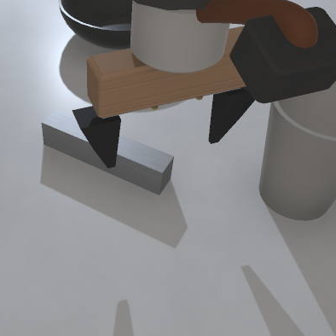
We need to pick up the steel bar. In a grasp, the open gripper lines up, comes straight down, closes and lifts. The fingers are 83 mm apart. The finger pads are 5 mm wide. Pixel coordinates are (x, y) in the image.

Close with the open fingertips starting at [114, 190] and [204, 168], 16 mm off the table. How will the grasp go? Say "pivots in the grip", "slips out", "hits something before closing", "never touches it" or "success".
slips out
